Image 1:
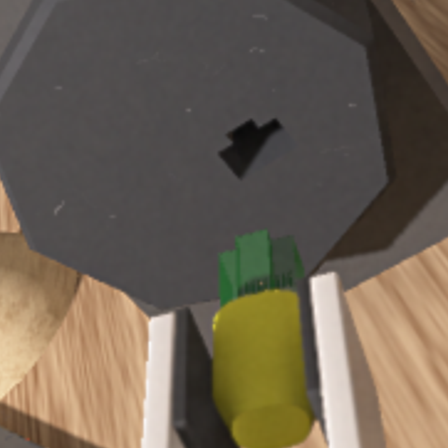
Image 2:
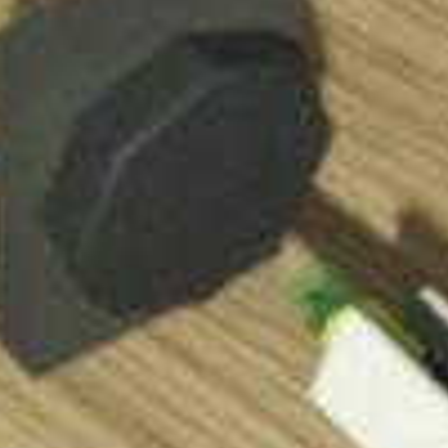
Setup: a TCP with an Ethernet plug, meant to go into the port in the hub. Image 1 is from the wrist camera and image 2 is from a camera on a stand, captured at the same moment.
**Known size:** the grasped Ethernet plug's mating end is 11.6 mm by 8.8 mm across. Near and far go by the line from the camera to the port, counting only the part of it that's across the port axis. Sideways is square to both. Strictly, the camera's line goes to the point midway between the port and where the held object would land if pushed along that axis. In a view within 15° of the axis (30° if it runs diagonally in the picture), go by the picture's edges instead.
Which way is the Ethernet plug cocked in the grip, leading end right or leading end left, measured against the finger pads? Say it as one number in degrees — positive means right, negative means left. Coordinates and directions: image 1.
0
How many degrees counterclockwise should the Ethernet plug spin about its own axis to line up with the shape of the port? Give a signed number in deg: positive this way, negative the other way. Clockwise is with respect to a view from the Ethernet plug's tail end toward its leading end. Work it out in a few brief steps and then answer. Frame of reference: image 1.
Across its leading end, its midline runs from [225, 268] to [298, 250]
Matched to the port, that would run from [230, 276] to [293, 241]
So it's rolled about 18° clockwise
Final answer: 18
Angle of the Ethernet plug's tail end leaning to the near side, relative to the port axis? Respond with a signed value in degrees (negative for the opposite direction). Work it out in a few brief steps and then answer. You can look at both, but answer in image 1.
If it were straight, the Ethernet plug would be seen about 38° from end-on
It's seen about 38° from end-on
Its tail end leans 38 - 38 = 0°
Final answer: 0
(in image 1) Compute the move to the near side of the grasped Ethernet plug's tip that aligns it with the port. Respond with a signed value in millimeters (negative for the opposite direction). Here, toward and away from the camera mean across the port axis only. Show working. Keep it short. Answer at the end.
Image 1: leading end at [261, 259], port at [257, 149]
Image 2: leading end at [306, 279], port at [246, 198]
Let g be the gap along the axis, d the offset away from image 1's camera, and s the offset to the right in image 1
s ≈ -0.4 mm
In image 1 it looks 16.8 mm out along the axis: 0.53 g + 0.84 d = 16.8
In image 2 it looks 21.7 mm out along the axis: 0.84 g + 0.23 d + 0.49 s = 21.7
Solving: g = 24.9 mm, d = 4.3 mm
Final answer: 4.3
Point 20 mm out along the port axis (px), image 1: [261, 218]
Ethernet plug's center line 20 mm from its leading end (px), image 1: [266, 347]
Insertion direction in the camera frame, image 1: [0.00, -0.61, 0.79]
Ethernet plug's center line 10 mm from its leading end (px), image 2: [334, 307]
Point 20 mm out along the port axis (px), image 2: [301, 251]
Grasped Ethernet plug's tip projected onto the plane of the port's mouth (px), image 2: [237, 212]
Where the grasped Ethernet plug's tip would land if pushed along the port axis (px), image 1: [256, 170]
